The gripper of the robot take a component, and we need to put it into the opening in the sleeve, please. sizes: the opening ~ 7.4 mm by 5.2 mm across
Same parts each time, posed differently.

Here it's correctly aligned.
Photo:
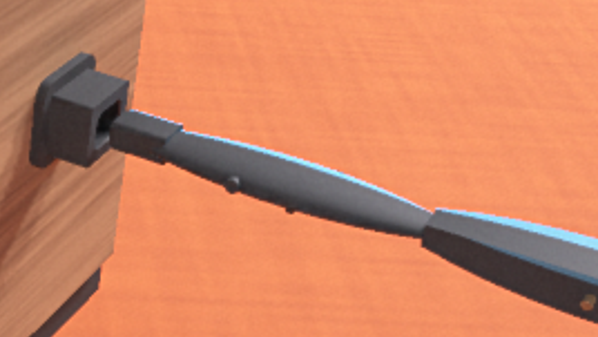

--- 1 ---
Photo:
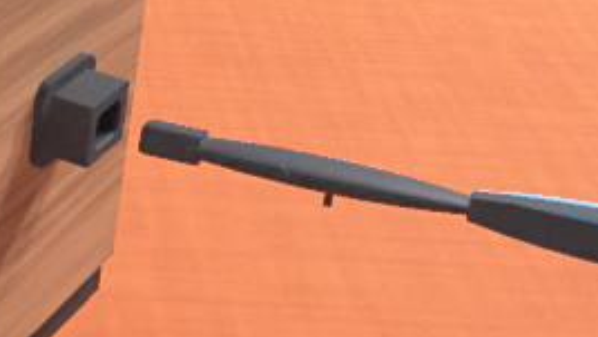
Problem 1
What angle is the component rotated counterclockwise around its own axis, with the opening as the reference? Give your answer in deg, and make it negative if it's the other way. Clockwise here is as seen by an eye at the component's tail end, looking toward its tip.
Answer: -16
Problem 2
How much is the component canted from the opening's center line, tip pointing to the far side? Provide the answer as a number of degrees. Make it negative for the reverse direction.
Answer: -10
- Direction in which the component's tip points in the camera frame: [-0.95, -0.22, 0.23]
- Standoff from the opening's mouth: 5 mm
